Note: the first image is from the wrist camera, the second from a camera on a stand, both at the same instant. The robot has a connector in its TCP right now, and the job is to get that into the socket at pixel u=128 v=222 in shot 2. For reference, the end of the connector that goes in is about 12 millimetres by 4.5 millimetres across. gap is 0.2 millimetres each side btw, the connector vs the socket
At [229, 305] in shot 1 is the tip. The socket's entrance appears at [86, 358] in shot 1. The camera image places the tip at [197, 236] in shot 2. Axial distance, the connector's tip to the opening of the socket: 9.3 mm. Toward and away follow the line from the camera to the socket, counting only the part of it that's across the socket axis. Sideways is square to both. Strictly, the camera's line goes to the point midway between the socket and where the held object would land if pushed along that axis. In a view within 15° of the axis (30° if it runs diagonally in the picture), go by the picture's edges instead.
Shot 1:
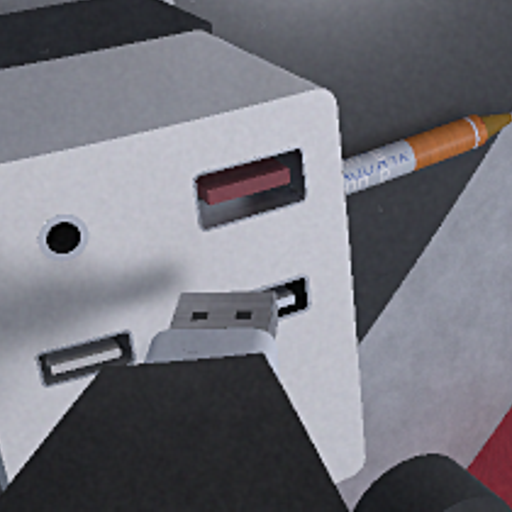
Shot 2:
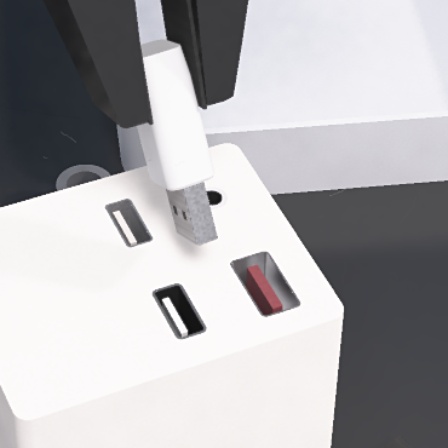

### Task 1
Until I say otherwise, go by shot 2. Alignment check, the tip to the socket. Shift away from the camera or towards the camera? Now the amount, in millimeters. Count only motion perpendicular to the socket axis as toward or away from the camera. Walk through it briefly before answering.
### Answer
Shot 2: tip at [197, 236], socket at [128, 222]
Shot 1: tip at [229, 305], socket at [86, 358]
Let g be the gap along the axis, d the offset away from shot 2's camera, and s the offset to the right in shot 2
s ≈ 13.6 mm
In shot 2 it looks -3.0 mm out along the axis: 0.7 g + 0.71 d - 0.02 s = -3.0
In shot 1 it looks 3.2 mm out along the axis: 0.55 g - 0.53 d - 0.65 s = 3.2
Solving: g = 9.3 mm, d = -13.0 mm
=> 13.0 mm away

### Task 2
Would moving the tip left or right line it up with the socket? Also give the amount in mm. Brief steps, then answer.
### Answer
Tip at [197, 236], socket at [128, 222]
Gap along the axis ≈ 9.3 mm
Pushed straight in, it lands at [196, 269]
Its miss has a component of 68.1 px right
Scale that way ≈ 5.02 px/mm
Offset = 68.1 / 5.02 = 13.6 mm
=> 13.6 mm left

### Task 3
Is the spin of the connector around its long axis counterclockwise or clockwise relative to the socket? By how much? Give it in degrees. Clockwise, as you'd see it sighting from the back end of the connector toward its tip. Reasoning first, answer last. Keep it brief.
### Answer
Across its tip, its midline runs from [186, 240] to [208, 233]
Matched to the socket, that would run from [186, 240] to [208, 233]
So it's rolled about 0°
=> 0 degrees

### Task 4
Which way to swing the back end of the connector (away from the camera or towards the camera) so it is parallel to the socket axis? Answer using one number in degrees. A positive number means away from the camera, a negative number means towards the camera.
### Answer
-29

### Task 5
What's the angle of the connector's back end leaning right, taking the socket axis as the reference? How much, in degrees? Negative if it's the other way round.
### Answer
-14
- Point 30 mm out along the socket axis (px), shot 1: [167, 485]
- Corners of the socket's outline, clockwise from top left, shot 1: [38, 355], [128, 331], [134, 361], [45, 385]
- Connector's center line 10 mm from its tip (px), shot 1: [218, 350]
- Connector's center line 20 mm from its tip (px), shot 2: [173, 139]
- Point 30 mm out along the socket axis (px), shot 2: [126, 112]
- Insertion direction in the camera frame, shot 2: [-0.04, 0.75, 0.66]
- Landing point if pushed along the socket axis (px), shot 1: [201, 277]
